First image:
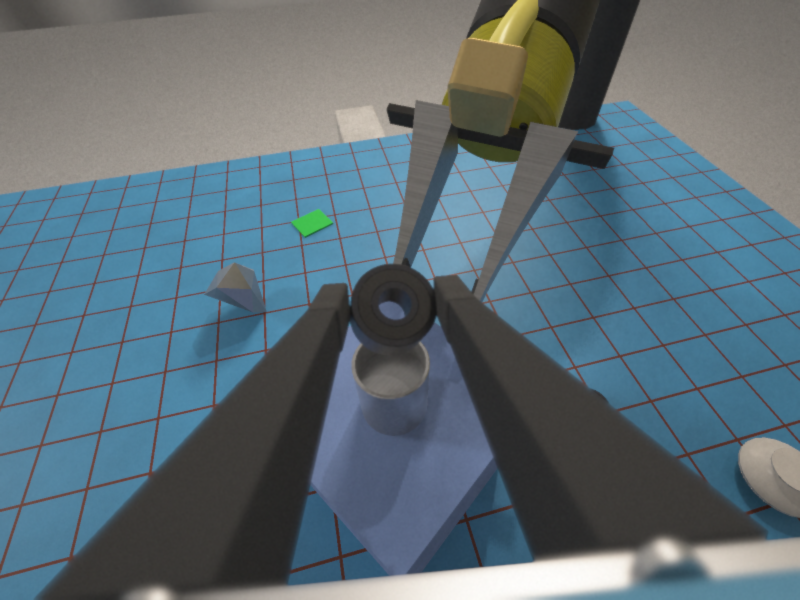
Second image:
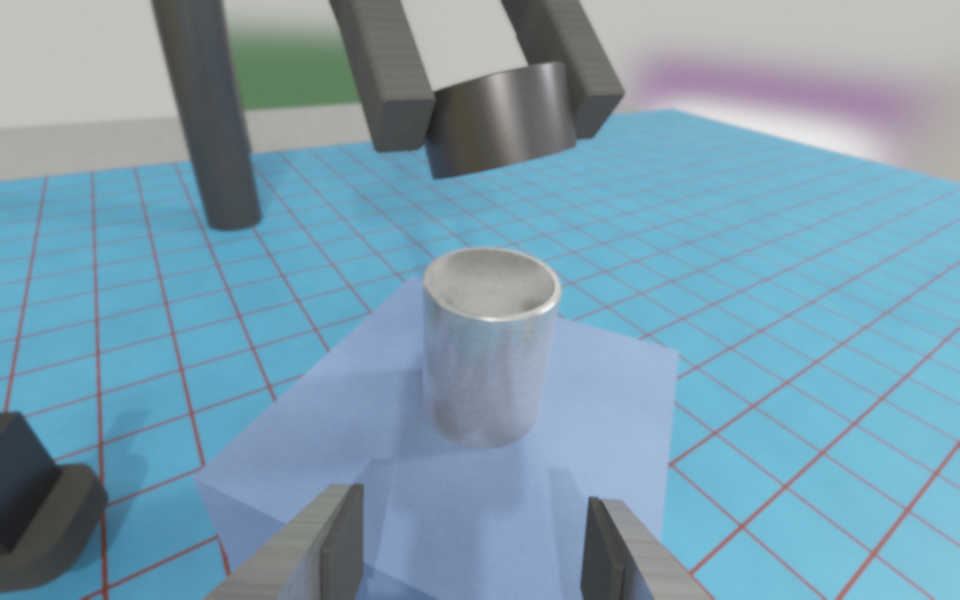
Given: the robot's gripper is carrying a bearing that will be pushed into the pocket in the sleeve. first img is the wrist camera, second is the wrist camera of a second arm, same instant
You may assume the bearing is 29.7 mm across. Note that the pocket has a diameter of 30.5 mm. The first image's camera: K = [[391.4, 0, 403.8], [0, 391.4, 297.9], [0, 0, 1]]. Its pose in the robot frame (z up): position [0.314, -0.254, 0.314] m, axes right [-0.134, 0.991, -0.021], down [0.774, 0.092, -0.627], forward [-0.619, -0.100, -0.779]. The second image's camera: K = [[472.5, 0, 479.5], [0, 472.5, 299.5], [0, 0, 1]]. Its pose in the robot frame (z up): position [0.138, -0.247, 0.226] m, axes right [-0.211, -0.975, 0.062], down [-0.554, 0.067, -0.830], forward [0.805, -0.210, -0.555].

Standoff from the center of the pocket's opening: 2.94 cm
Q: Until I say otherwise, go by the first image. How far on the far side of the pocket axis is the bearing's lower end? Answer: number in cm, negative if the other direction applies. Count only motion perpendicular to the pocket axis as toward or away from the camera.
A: 0.26
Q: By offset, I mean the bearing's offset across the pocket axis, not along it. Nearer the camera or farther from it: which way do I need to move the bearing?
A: Nearer the camera.
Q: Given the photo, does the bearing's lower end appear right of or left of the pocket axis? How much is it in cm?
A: Right, 0.13 cm
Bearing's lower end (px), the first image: (389, 315)
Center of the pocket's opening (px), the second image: (492, 278)
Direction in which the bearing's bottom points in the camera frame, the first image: [-0.16, 0.33, 0.93]
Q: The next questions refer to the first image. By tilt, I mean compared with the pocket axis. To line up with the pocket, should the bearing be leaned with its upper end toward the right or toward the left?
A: Its upper end should be leaned toward the left.
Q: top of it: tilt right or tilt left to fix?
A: left
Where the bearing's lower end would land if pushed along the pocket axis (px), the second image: (492, 284)
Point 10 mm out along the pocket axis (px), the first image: (389, 349)
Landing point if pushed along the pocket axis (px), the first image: (392, 356)
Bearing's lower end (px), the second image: (503, 161)
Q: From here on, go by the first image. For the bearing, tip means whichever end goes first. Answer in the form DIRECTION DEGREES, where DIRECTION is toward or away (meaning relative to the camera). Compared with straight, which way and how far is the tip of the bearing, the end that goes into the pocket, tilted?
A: away 20
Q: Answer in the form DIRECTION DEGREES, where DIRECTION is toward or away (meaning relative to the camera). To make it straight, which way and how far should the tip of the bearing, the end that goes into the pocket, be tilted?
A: toward 20
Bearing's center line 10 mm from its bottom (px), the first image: (393, 307)
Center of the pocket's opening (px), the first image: (390, 361)
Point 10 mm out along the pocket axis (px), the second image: (495, 241)
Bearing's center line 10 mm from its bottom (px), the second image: (492, 110)
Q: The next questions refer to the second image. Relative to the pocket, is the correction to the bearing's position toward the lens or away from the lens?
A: Away from the lens
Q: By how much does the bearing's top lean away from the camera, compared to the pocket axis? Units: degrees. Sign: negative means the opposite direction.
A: 14
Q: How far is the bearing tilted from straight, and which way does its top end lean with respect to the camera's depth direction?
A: 14 degrees, top end away from the camera
